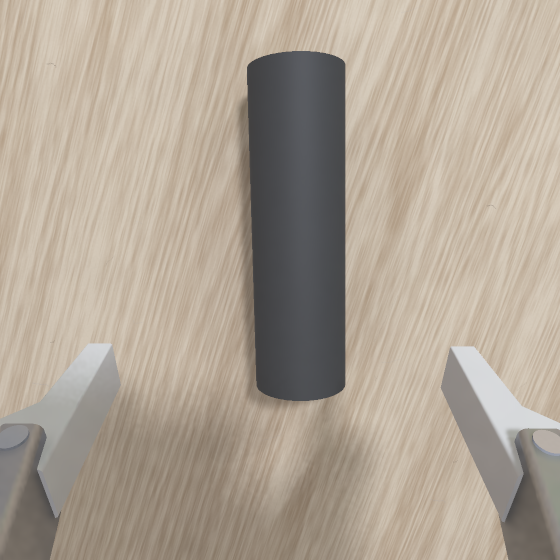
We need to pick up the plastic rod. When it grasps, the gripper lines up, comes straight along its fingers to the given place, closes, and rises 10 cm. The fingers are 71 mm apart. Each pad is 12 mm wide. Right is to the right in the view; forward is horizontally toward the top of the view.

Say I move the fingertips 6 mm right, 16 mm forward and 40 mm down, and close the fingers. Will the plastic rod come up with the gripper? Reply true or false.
false
